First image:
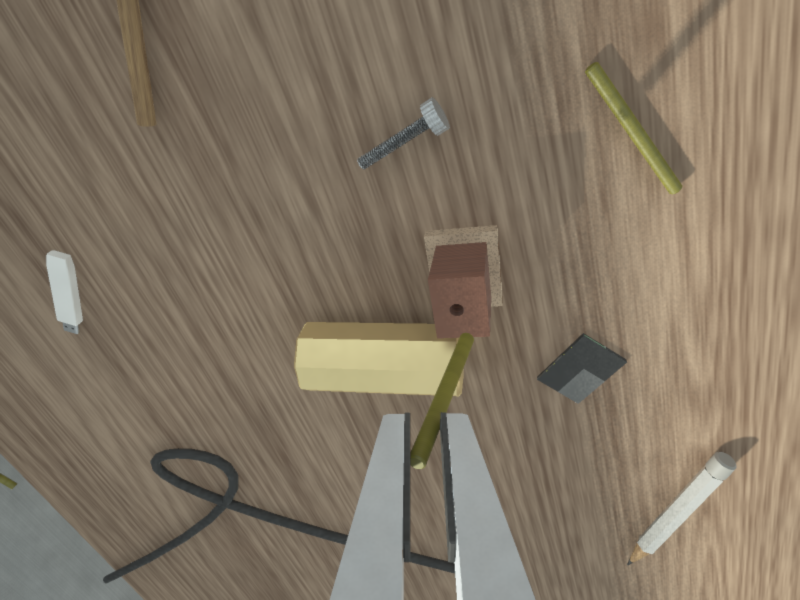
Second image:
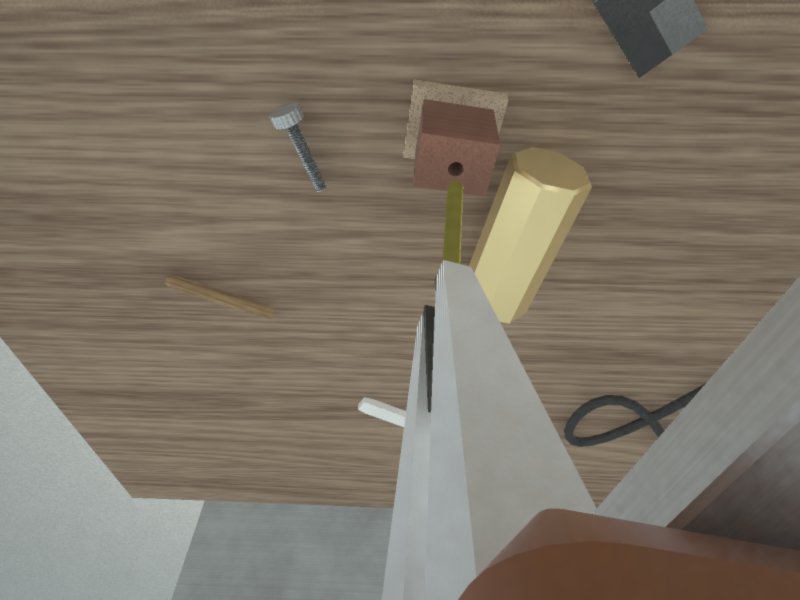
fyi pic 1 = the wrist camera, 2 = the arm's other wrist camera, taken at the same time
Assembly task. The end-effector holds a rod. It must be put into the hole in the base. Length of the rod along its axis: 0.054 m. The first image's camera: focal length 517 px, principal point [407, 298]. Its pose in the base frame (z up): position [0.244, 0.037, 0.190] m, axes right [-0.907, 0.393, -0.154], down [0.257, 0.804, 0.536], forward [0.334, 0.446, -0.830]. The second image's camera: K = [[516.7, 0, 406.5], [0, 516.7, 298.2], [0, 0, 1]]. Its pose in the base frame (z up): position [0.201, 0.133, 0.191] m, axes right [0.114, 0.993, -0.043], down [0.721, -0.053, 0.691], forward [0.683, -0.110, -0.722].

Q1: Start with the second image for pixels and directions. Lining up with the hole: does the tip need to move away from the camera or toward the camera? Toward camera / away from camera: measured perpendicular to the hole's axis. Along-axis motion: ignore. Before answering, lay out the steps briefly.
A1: The second image: tip at [455, 186], hole at [455, 169]
The first image: tip at [467, 337], hole at [456, 310]
Let g be the gap along the axis, d the offset away from the second image's camera, and s the offset to the right in the second image
s ≈ -0.4 mm
In the second image it looks 5.0 mm out along the axis: 0.5 g + 0.87 d = 5.0
In the first image it looks 4.6 mm across the axis (right is positive): -0.9 d + 0.44 s = 4.6
Solving: g = 19.2 mm, d = -5.3 mm
Answer: away
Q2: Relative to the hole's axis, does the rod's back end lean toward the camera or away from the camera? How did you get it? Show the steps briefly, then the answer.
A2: If it were straight, the rod would be seen about 31° from end-on
It's seen about 41° from end-on
Its back end leans 41 - 31 = 10° away from the camera, so its tip points toward the camera
Answer: away
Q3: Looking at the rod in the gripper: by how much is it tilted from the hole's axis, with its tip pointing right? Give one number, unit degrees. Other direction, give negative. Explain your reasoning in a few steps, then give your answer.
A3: Tip at [455, 186]
20 mm back along its center line: [452, 233]
If it were straight, that would be at [457, 224]
The difference has a component of 4.8 px left
At about 3.56 px/mm, that's 4.8 / 3.56 = 1.3 mm
Its back end leans asin(1.3 / 20) = 4° that way, so its tip points right
Answer: 4
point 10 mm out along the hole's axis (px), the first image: [454, 325]
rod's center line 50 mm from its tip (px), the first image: [421, 450]
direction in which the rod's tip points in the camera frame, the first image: [0.33, -0.51, 0.79]
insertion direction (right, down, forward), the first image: [0.15, -0.54, 0.83]
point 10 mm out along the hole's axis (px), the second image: [456, 184]
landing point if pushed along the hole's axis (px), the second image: [453, 154]
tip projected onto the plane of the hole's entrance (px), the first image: [470, 305]
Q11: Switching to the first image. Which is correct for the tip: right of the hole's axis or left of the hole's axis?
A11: right
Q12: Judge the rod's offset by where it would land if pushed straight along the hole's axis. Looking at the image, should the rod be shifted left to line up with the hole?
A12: Yes
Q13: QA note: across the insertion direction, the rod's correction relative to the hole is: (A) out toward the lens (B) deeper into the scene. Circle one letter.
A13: B
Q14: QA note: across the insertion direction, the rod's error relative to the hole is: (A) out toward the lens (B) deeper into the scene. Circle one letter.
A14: A
